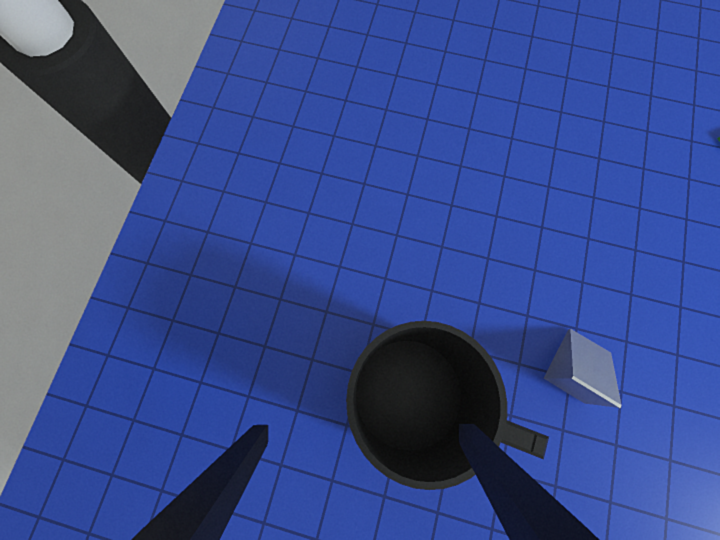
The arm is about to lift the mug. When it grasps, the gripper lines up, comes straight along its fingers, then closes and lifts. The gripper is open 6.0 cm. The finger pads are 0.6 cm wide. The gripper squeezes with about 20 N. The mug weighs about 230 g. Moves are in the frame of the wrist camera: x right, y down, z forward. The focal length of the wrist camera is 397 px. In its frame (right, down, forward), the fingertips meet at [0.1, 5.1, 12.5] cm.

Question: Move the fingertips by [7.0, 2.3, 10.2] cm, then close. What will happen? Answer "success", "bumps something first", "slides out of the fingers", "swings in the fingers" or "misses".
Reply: success

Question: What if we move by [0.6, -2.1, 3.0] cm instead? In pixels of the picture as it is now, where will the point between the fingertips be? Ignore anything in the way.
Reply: [377, 347]

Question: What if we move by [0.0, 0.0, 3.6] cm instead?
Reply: [362, 396]

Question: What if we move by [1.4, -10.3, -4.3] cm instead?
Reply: [430, 19]
